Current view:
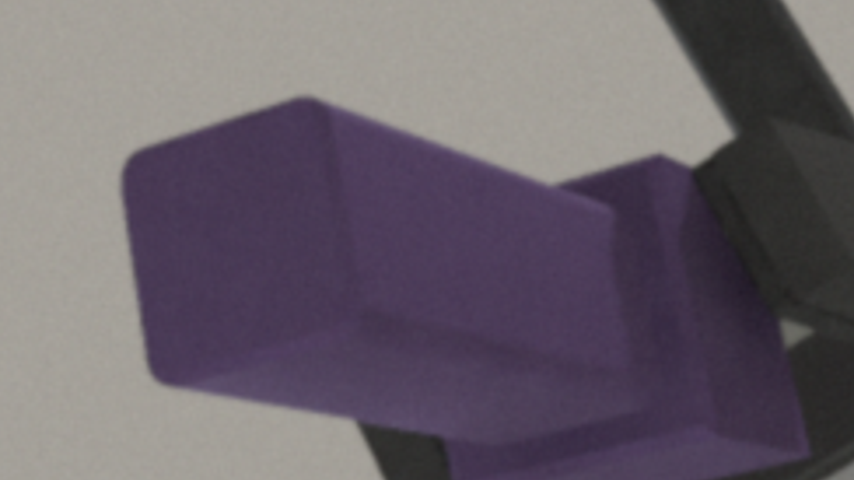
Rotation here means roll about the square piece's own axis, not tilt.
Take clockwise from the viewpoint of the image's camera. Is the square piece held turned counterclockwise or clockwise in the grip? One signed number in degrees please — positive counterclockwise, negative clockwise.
-18
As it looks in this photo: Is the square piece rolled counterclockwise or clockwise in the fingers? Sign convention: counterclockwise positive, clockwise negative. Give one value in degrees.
-18
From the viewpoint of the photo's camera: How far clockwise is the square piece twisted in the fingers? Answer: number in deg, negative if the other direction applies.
18
